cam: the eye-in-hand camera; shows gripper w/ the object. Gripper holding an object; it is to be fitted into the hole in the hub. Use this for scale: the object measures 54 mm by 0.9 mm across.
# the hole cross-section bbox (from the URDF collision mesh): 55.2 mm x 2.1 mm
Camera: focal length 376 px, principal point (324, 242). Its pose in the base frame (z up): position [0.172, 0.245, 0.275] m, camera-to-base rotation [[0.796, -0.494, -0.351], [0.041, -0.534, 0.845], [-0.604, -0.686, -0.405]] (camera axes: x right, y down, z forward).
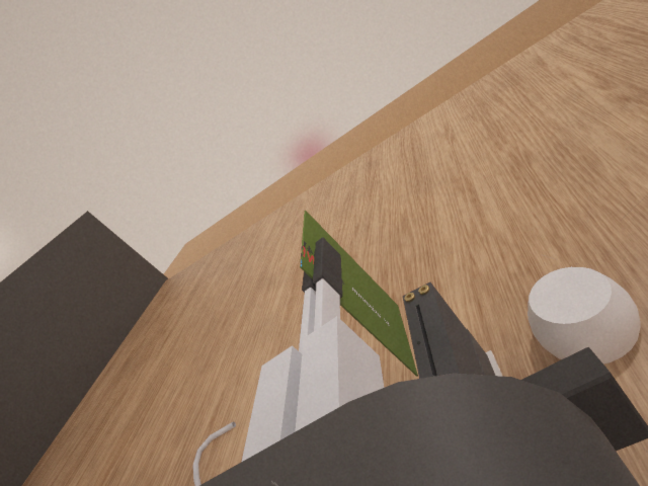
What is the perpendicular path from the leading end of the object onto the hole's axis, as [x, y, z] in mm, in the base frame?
[9.9, -6.2, 0.0]
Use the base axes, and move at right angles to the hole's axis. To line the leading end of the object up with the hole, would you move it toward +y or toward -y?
-y
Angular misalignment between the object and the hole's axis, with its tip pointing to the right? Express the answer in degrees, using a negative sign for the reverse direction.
+3
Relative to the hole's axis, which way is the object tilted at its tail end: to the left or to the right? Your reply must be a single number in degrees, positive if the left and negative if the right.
+3
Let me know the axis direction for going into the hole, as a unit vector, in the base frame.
[0.00, 0.00, -1.00]
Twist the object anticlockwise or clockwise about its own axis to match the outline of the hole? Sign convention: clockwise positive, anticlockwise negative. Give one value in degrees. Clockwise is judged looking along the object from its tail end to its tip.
+4
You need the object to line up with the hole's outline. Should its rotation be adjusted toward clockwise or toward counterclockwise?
It should be adjusted toward clockwise.
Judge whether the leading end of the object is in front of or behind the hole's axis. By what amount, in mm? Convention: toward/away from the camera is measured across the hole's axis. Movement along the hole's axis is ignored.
9.4 mm behind
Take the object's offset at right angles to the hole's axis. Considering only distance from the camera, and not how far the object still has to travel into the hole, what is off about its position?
It is too far from the camera
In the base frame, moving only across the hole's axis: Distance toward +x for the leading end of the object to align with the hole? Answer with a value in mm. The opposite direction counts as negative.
+9.9
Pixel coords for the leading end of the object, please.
(406, 337)
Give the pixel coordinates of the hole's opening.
(425, 339)
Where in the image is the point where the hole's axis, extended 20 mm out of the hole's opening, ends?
(406, 317)
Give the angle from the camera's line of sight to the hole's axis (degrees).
46
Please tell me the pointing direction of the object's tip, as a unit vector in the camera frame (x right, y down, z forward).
[0.65, 0.65, 0.39]
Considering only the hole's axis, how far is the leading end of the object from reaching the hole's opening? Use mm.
1.3 mm
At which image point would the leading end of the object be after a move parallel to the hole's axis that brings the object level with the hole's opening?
(407, 338)
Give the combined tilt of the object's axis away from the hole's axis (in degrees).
3
